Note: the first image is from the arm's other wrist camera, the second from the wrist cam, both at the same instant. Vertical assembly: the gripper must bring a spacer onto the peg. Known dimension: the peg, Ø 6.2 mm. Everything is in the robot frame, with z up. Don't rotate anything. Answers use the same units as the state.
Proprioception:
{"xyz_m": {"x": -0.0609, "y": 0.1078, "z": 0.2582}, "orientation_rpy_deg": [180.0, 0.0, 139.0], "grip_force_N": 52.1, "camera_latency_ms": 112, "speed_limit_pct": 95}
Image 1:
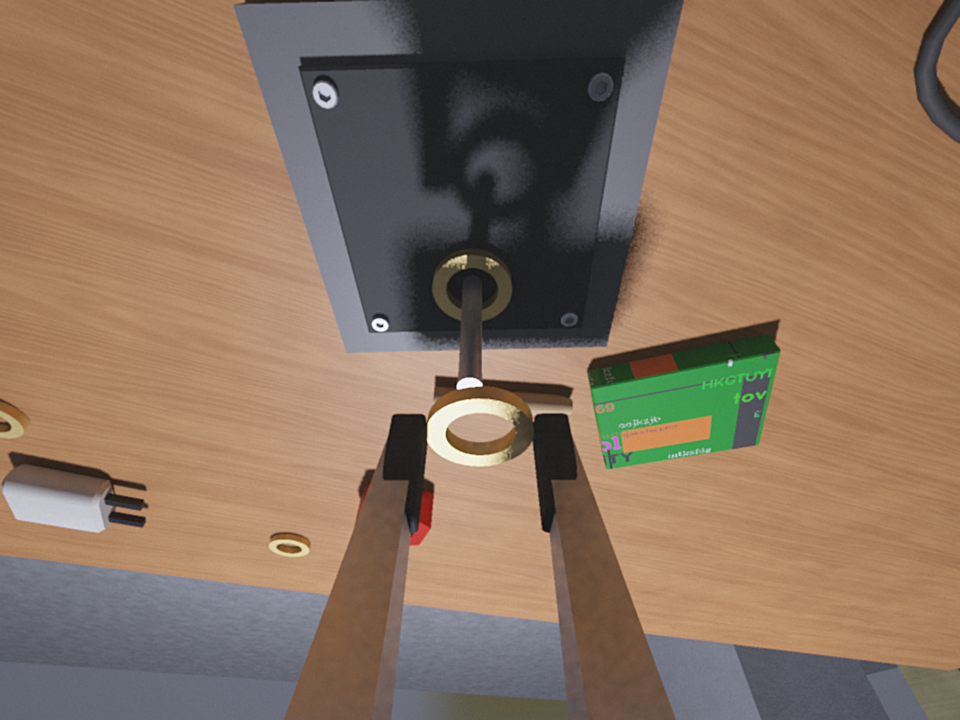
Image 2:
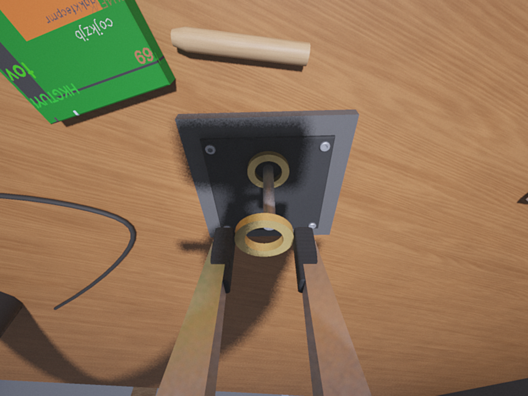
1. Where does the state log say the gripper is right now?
{"x": -0.0609, "y": 0.1078, "z": 0.2582}

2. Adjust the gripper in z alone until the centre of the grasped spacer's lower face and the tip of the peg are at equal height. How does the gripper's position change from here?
{"x": 0.0000, "y": 0.0000, "z": -0.0073}

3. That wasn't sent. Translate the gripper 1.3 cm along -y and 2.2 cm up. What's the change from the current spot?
{"x": 0.0000, "y": -0.0130, "z": 0.0220}
